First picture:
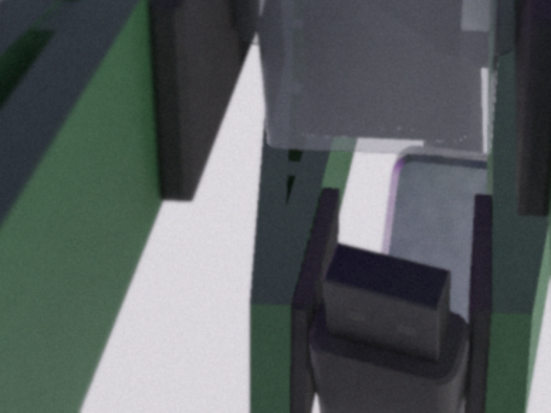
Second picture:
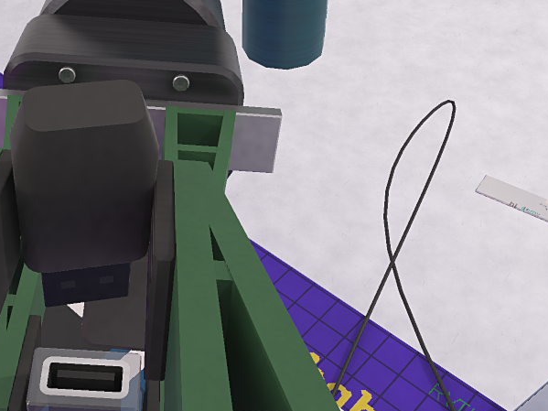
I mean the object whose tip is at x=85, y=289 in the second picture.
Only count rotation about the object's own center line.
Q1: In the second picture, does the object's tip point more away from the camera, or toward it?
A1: Away
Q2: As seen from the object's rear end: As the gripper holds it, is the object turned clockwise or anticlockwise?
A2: Anticlockwise
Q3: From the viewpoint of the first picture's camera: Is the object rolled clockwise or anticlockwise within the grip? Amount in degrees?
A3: 13° clockwise
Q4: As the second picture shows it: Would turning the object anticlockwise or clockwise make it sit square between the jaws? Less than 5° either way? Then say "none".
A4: Clockwise
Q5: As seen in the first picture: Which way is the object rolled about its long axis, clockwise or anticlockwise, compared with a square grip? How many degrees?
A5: 13° clockwise
